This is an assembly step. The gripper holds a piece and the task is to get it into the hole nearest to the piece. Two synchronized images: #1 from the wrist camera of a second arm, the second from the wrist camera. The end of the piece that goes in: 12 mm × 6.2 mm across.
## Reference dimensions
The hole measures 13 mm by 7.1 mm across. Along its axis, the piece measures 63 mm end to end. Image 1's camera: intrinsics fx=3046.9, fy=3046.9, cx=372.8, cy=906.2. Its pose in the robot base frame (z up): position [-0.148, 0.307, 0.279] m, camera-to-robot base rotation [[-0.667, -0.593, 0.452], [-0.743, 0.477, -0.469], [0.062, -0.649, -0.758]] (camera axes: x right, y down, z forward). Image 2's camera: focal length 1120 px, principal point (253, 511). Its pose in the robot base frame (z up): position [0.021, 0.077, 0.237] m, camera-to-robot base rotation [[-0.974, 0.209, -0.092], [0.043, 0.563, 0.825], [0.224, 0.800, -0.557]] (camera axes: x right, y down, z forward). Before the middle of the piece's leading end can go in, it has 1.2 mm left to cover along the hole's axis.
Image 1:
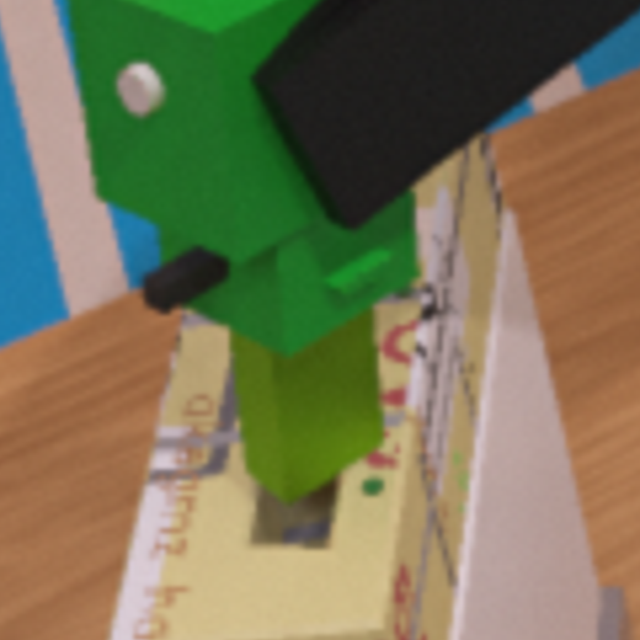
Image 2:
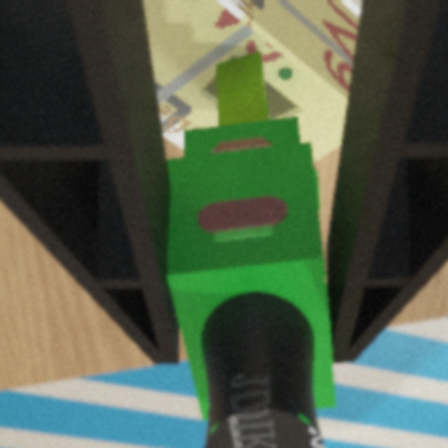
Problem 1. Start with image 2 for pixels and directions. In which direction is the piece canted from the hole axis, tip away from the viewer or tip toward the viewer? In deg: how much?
Away, 10°
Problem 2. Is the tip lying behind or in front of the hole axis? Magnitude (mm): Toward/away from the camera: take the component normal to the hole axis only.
In front, 2.9 mm
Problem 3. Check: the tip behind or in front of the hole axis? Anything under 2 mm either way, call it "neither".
In front
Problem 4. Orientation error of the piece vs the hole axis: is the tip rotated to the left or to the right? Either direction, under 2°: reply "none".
none
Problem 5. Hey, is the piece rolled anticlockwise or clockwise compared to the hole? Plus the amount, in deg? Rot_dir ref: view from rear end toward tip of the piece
Clockwise, 37°
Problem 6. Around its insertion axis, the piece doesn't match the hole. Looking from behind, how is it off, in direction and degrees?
Clockwise by 37°
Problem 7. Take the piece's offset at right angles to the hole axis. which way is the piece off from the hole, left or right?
left
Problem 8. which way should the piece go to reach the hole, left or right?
right
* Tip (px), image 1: (311, 463)
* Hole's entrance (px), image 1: (294, 496)
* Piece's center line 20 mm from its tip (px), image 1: (290, 257)
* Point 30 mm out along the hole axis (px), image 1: (202, 207)
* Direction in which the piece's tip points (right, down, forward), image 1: [0.07, 0.74, 0.67]
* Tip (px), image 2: (243, 90)
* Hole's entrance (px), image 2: (248, 98)
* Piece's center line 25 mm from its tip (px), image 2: (250, 214)
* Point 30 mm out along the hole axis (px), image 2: (252, 277)
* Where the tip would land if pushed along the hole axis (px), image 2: (242, 83)
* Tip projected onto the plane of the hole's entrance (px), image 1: (314, 474)
